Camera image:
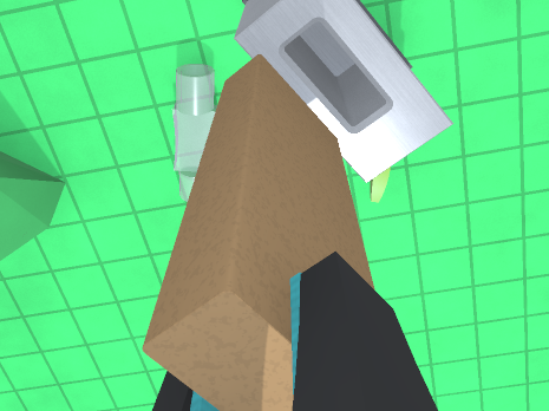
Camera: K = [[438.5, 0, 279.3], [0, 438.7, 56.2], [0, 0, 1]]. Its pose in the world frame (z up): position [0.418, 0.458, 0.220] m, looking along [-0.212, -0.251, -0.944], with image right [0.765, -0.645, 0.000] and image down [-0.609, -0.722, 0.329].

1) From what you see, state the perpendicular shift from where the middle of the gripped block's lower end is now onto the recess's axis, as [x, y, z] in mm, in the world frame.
[18.0, -8.3, 0.0]
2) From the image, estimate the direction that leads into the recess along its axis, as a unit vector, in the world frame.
[0.00, 0.00, -1.00]
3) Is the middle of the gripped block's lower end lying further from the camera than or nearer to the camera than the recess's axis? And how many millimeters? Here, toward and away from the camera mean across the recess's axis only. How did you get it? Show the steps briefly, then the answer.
Leading end at (282,111), recess at (337,78)
Gap along the axis ≈ 15.8 mm
Pushed straight in, it lands at (282,92)
Its miss has a component of 4.9 px further from the camera
Scale that way ≈ 2.62 px/mm
Offset = 4.9 / 2.62 = 1.9 mm
Answer: further, 1.9 mm
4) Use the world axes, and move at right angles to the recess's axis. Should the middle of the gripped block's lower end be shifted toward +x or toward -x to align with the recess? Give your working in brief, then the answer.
Move to the right ≈ 19.8 mm, along [0.86, -0.50, 0.00]
Move further from the camera ≈ -1.9 mm, along [-0.50, -0.86, 0.00]
x: 19.8 × 0.86 + -1.9 × -0.5 = 18.0 mm
Answer: +x
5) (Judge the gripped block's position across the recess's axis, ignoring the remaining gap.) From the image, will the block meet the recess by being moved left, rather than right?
No
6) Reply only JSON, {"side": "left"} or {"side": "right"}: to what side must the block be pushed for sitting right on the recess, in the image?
{"side": "right"}
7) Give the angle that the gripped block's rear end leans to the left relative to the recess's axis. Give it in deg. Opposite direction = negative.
0
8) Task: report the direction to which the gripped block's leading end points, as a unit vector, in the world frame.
[0.00, 0.00, -1.00]
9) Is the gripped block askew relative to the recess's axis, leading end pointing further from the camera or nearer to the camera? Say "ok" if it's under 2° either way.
ok
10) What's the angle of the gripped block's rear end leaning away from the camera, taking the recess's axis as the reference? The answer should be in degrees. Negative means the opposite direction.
0
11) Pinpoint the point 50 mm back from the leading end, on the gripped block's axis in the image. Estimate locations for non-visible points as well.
(283,217)
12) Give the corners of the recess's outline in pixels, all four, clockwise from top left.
(282,50), (319,21), (389,105), (353,130)
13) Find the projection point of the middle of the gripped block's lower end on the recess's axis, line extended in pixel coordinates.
(343,97)
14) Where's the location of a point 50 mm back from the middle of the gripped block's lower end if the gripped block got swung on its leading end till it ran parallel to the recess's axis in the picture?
(283,217)
